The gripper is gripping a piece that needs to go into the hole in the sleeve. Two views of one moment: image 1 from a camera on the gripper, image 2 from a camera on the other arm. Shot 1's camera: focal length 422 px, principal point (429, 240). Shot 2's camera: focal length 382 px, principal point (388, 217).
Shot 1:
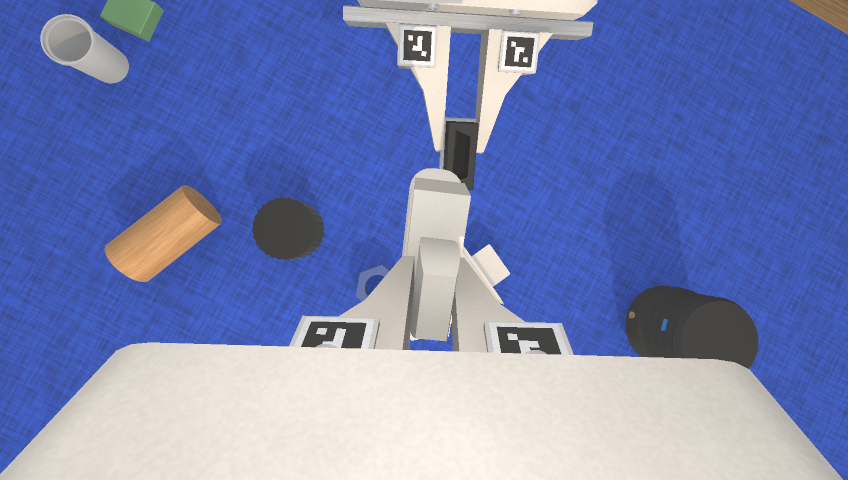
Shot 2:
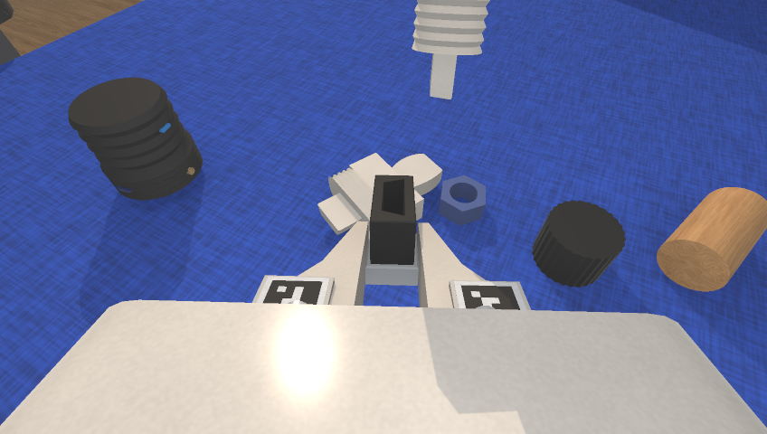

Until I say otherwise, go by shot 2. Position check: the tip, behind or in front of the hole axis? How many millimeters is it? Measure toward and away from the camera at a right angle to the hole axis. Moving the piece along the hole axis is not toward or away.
26.0 mm behind
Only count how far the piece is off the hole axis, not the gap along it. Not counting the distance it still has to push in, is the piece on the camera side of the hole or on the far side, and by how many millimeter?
On the far side, 26.0 mm.
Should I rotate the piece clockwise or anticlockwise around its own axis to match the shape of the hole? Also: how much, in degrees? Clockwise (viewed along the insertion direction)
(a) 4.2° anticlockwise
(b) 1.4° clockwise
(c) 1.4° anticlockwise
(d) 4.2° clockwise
a
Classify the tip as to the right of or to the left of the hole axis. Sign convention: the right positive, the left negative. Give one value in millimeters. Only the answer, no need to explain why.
13.4
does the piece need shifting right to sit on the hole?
no
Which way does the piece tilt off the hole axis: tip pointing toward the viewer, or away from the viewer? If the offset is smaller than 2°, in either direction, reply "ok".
ok
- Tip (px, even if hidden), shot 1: (429, 222)
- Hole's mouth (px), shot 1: (461, 156)
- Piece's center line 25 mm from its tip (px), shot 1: (430, 242)
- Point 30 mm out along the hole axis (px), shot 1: (470, 165)
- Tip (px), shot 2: (439, 90)
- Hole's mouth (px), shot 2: (393, 195)
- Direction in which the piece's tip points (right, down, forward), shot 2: [-0.04, 0.85, 0.52]
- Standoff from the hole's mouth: 27.7 mm
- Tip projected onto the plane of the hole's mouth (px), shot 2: (433, 164)
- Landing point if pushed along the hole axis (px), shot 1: (426, 207)
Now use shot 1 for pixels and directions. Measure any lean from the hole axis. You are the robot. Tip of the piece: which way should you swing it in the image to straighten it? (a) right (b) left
b
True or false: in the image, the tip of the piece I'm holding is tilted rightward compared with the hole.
True
